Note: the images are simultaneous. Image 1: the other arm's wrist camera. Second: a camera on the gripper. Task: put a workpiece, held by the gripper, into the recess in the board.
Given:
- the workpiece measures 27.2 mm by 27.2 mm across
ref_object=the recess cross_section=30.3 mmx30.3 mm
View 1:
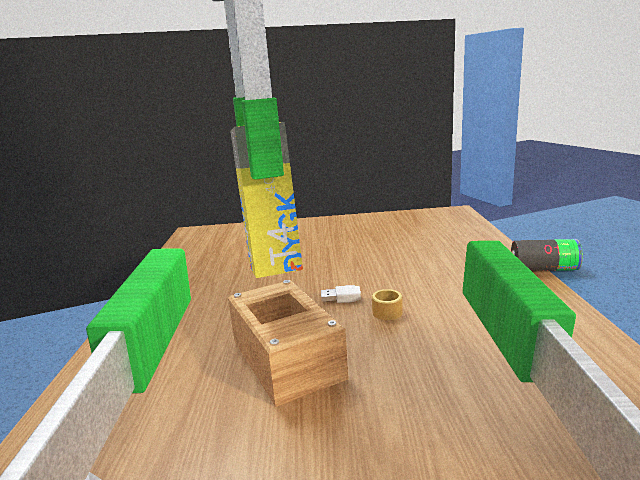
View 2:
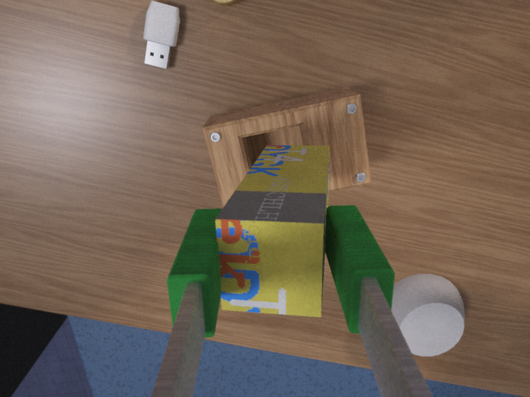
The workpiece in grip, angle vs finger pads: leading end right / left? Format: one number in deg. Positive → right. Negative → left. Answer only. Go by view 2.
10
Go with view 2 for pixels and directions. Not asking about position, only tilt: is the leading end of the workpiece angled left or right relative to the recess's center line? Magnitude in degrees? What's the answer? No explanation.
9° right
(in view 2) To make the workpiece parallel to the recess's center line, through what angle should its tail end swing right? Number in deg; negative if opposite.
9
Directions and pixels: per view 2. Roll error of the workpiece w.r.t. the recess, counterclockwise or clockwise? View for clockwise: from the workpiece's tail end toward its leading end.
Clockwise
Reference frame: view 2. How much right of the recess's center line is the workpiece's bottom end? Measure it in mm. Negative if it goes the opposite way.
8.1
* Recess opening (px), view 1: [276, 305]
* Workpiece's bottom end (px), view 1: [275, 269]
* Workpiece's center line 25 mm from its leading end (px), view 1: [270, 227]
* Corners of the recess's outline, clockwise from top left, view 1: [245, 302], [289, 290], [308, 309], [261, 323]
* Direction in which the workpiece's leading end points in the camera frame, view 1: [0.11, 0.98, 0.18]
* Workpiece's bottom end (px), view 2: [298, 175]
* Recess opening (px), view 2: [277, 161]
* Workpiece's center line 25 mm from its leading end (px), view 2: [292, 194]
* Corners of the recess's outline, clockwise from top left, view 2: [241, 138], [302, 125], [312, 183], [254, 194]
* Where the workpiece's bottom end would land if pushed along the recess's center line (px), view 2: [293, 158]
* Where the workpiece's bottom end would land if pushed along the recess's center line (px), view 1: [280, 311]
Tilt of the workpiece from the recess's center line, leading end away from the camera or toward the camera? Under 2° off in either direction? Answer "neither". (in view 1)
Toward
